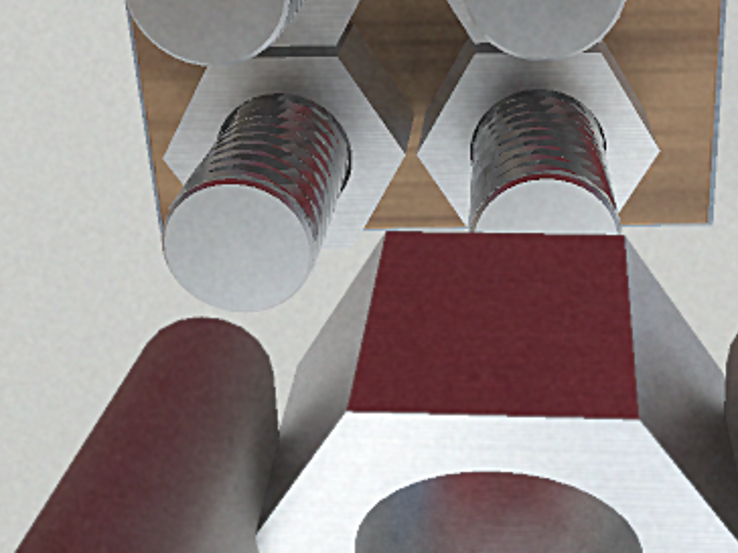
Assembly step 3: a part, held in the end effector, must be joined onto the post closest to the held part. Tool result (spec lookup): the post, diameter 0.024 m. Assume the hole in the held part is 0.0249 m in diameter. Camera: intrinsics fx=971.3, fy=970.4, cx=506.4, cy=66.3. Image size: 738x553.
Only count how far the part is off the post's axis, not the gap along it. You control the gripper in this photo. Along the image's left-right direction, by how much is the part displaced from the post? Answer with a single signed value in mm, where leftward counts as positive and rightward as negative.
+5 mm

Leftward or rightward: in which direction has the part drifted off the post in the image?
Leftward

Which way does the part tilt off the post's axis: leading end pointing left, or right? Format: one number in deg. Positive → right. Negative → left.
+3

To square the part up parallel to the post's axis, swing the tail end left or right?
right

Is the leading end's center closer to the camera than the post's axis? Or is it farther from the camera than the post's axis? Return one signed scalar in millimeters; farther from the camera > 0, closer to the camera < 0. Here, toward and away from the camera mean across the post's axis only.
-11

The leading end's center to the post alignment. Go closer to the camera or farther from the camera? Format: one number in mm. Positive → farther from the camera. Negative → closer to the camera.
+11

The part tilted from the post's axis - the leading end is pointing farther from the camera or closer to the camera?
closer

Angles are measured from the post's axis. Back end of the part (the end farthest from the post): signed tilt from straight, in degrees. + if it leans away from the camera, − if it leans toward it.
14°

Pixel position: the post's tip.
(545, 244)

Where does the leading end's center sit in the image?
(508, 368)

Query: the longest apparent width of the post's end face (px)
144 px

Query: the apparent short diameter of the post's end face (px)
126 px

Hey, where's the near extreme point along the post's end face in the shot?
(543, 179)

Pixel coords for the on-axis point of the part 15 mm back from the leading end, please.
(501, 501)

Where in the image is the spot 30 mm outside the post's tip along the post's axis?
(555, 369)

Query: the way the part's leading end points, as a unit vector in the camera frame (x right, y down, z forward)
[0.05, -0.55, 0.84]

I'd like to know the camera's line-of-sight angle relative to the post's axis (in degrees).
30 degrees

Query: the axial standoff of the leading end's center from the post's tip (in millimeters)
44 mm

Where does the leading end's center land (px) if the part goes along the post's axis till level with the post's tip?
(507, 180)
